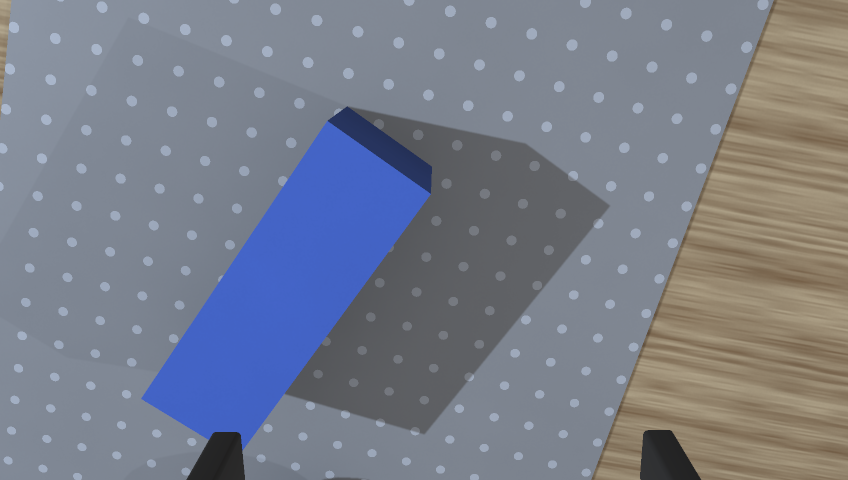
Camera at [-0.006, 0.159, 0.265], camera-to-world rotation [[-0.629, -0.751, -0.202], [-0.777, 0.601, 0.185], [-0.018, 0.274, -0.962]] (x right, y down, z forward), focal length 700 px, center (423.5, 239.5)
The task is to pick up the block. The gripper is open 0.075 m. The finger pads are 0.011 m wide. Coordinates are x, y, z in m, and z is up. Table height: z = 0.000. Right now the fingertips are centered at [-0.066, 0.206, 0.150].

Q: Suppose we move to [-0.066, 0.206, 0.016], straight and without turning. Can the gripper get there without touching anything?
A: No
